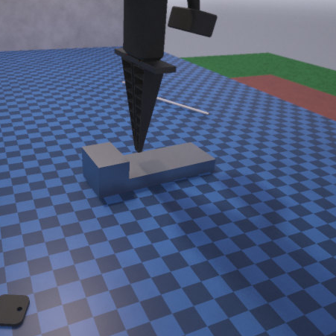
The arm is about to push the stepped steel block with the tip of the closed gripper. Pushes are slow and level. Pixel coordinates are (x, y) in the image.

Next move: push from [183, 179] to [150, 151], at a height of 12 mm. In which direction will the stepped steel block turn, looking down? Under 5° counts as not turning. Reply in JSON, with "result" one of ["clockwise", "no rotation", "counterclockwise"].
{"result": "counterclockwise"}
